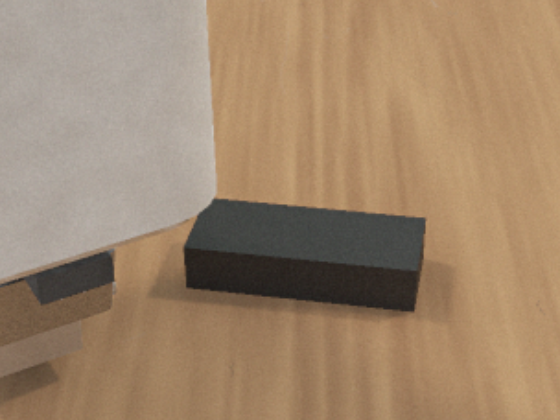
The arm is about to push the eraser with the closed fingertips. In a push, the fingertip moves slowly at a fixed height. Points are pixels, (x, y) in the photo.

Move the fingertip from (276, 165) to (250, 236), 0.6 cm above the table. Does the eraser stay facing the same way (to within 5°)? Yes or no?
No
